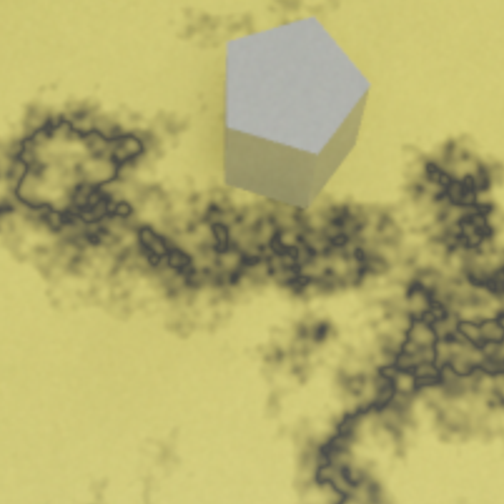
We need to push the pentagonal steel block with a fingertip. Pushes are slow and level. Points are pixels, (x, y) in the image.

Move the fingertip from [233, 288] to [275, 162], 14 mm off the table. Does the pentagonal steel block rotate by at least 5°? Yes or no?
No

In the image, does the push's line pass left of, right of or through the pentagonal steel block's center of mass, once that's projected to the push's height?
Through it

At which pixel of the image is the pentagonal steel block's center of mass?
[287, 115]

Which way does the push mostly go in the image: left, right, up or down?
up
